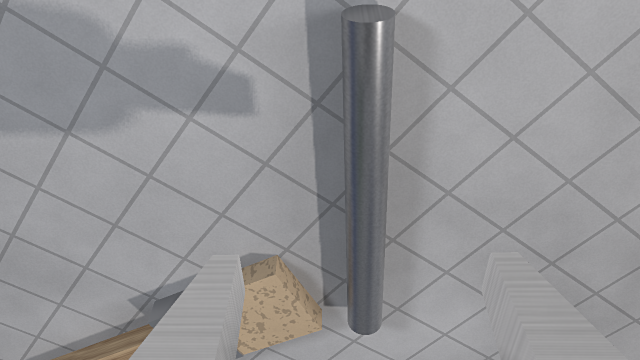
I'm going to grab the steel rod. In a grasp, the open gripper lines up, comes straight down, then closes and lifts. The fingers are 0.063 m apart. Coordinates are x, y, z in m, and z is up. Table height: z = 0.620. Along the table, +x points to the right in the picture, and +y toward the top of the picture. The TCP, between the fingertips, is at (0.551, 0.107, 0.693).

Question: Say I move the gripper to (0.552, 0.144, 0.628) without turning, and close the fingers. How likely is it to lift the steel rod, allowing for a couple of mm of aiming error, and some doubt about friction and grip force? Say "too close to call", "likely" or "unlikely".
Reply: too close to call

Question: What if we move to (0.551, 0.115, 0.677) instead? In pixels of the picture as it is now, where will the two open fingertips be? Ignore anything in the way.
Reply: (247, 209) and (476, 207)

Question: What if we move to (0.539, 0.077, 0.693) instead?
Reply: (212, 341) and (426, 340)
